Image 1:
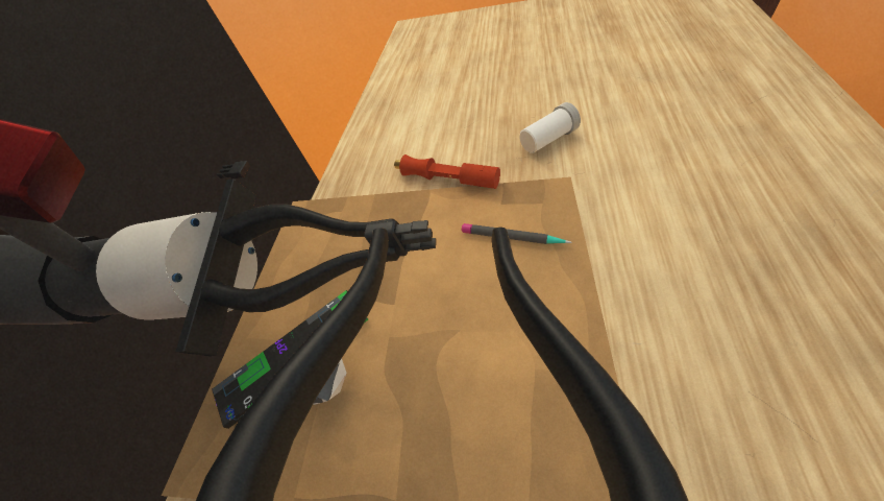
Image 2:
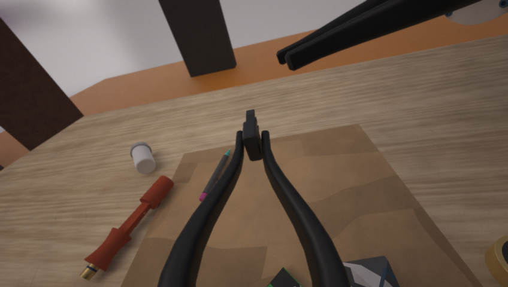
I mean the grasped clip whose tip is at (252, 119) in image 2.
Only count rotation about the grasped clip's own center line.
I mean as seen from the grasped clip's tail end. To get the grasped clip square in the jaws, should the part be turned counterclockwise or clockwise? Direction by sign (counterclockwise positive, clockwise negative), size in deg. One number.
-13
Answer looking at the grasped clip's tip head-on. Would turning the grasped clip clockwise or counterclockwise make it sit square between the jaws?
counterclockwise
